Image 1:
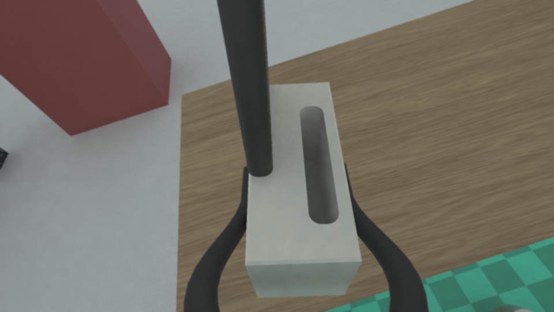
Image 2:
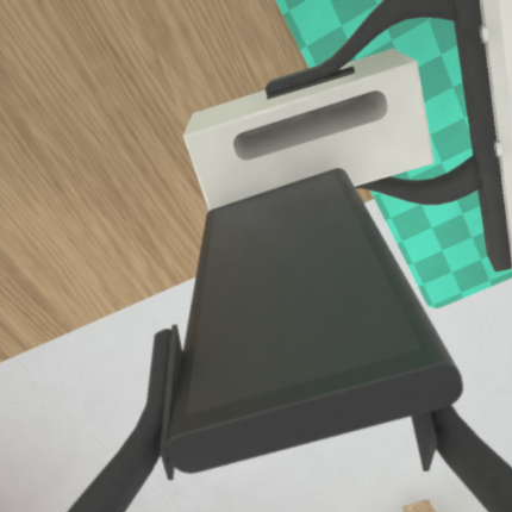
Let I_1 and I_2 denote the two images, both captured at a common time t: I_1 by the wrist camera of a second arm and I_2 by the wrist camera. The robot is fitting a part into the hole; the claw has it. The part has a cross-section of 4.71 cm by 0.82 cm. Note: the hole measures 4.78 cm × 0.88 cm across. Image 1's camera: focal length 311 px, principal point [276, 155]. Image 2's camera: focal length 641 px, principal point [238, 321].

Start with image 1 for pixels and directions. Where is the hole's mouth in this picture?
[316, 156]

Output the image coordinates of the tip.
[259, 121]

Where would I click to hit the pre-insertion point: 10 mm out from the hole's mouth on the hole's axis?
[318, 137]

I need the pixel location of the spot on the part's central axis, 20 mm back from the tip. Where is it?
[255, 77]

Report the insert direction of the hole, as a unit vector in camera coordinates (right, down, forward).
[0.04, 0.60, 0.80]

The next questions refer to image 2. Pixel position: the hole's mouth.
[309, 126]

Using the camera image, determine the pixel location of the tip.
[276, 200]

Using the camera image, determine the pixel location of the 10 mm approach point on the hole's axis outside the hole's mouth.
[312, 133]

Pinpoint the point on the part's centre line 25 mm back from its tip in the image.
[280, 225]

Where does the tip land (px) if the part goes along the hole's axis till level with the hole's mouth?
[276, 199]

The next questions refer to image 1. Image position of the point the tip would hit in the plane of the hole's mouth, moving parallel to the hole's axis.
[260, 124]

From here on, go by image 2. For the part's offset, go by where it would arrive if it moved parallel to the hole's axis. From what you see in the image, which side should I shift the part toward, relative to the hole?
The right

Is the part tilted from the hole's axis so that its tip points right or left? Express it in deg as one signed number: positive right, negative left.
-1

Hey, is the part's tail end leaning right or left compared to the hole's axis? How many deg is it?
1 deg right

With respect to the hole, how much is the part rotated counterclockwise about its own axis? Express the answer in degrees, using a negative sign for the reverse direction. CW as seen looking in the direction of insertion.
1

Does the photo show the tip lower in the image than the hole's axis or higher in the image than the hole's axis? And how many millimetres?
23.0 mm lower

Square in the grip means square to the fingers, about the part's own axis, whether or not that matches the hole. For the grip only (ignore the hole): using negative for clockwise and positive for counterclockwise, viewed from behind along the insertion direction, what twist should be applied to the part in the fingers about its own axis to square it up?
-15°

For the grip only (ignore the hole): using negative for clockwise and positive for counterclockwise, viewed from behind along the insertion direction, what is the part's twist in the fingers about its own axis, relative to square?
15°

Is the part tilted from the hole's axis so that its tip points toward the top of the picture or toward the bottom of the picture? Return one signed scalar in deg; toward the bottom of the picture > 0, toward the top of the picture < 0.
1

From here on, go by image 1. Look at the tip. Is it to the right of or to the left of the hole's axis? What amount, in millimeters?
19.4 mm left

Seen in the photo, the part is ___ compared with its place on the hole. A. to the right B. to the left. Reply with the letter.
B
